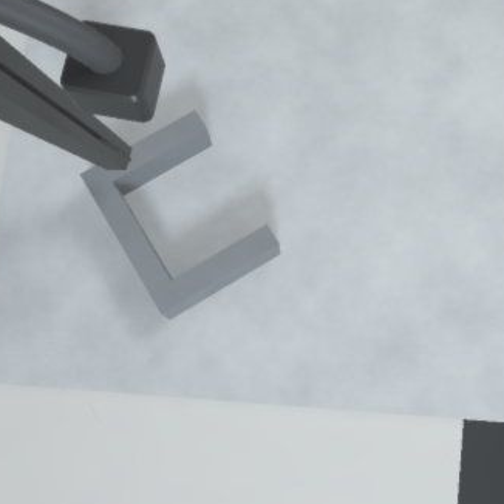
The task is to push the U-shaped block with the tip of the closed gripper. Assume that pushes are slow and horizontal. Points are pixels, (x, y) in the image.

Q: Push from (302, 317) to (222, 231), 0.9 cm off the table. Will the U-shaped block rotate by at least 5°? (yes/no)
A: yes
